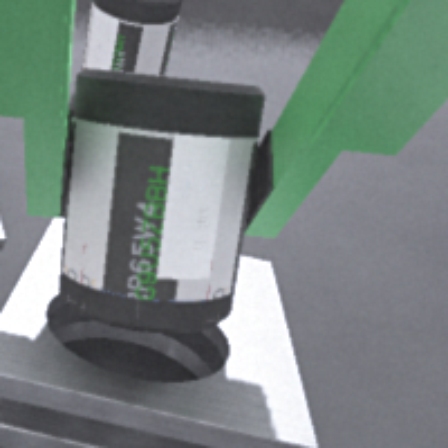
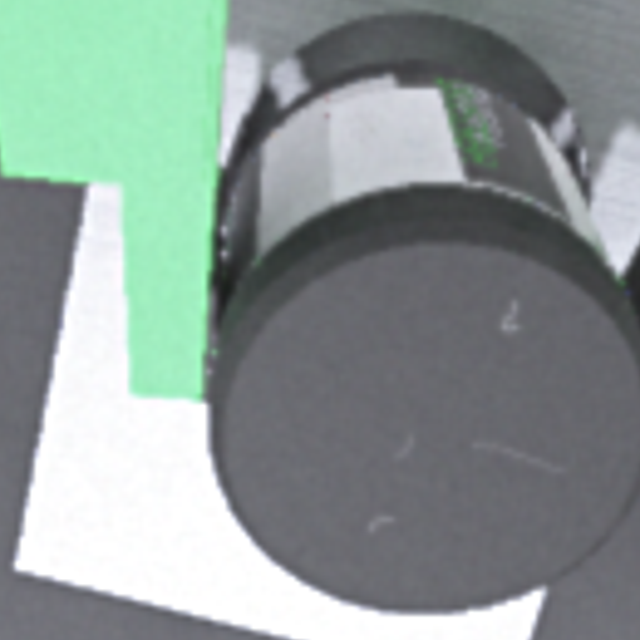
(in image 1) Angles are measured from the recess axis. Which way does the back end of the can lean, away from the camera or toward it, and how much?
Away from the camera, 8 degrees.
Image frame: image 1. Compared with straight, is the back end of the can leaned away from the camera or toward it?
Away from the camera
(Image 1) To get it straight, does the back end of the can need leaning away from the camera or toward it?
Toward the camera
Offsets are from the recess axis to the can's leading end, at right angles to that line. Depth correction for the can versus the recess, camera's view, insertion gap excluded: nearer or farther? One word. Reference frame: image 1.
nearer
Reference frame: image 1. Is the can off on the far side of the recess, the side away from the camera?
Yes
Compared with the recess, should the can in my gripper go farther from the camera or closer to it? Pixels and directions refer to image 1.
It should go closer to the camera.
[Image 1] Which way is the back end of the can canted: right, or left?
It's canted left.
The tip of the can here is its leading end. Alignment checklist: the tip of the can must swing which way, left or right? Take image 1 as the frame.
left
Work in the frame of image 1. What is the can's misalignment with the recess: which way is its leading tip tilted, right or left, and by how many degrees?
Right, 7 degrees
